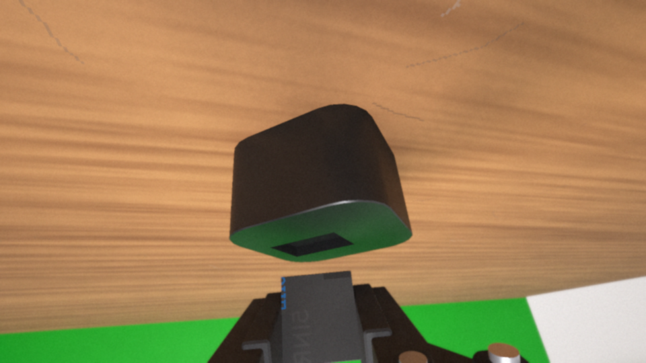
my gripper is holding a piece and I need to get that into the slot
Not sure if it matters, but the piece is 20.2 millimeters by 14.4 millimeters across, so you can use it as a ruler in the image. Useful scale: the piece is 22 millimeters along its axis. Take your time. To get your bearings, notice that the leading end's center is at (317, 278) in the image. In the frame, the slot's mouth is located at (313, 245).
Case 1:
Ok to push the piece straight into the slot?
Not yet. Turn the piece 24° anticlockwise, as seen from its tail end. Then push it straight in.
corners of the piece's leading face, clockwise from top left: (281, 276), (350, 270), (349, 279), (288, 284)
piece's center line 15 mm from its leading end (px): (321, 332)
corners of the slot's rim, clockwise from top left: (269, 247), (333, 232), (354, 244), (296, 256)
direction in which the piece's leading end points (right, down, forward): [-0.08, -0.88, 0.46]
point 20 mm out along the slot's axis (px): (318, 313)
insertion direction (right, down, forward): [-0.09, -0.88, 0.46]
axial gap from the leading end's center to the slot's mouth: 10 mm
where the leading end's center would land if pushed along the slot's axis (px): (315, 246)
